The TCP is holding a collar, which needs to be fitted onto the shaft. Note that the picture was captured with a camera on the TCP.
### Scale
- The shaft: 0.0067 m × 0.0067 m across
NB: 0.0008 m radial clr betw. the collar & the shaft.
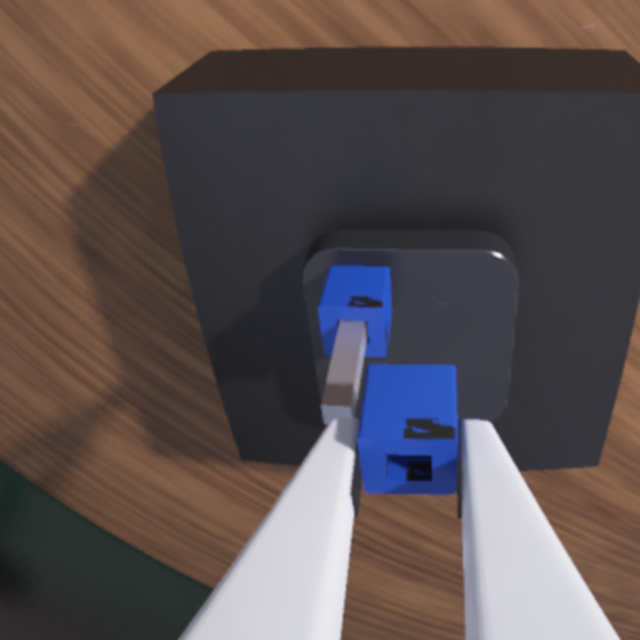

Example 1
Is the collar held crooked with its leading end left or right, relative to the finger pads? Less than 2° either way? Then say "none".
none
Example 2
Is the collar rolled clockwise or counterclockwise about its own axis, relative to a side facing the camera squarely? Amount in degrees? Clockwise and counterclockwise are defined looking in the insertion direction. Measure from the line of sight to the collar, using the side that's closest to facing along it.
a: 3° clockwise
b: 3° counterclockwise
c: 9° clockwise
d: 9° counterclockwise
b
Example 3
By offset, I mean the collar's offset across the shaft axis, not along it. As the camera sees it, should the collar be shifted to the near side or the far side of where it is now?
the far side
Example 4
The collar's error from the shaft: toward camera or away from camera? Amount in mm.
Toward camera, 17.0 mm.
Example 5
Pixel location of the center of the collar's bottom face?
[412, 394]
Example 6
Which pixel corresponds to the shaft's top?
[337, 415]
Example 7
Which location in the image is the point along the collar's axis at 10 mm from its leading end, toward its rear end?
[410, 430]
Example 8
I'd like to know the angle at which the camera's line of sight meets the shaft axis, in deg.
49
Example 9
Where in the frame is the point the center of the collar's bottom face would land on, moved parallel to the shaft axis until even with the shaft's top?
[413, 373]
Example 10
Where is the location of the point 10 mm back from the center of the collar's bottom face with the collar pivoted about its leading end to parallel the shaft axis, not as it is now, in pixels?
[410, 430]
